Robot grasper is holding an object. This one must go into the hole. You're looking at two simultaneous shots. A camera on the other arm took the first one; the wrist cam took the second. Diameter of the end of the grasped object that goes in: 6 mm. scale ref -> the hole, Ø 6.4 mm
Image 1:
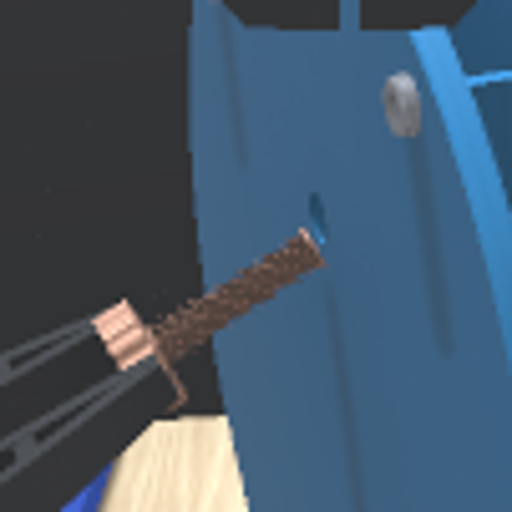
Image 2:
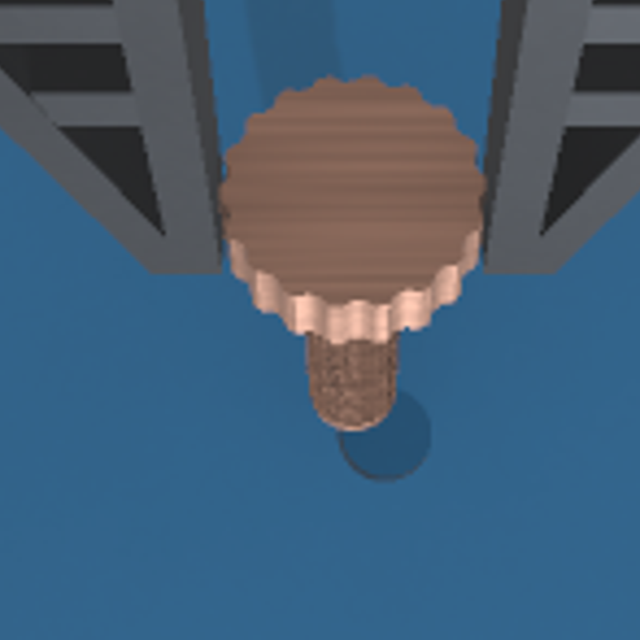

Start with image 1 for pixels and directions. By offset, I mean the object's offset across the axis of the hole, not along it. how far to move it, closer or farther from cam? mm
farther, 0.9 mm

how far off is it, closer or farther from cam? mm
closer, 0.9 mm

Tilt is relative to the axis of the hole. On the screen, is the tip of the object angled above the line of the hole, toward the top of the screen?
Yes

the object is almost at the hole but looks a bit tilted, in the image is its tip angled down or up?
its tip is angled up.

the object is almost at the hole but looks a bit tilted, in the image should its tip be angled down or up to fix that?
its tip should be angled down.

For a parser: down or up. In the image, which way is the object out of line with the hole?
down

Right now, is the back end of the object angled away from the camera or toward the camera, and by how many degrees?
Away from the camera, 13 degrees

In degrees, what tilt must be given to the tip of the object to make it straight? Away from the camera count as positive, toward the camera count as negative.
+13°
